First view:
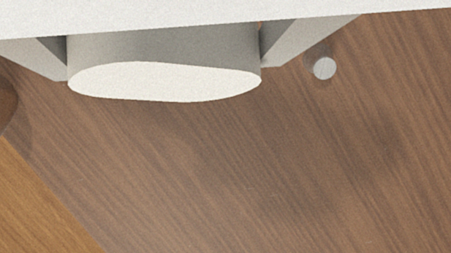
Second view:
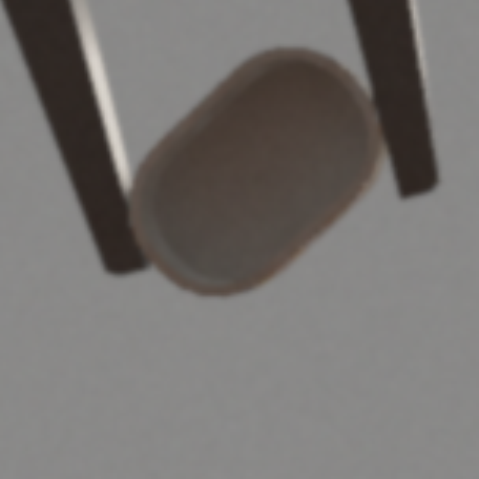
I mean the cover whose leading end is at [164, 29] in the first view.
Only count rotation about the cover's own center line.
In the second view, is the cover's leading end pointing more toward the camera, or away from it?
Toward
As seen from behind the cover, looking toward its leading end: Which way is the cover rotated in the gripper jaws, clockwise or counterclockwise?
Clockwise
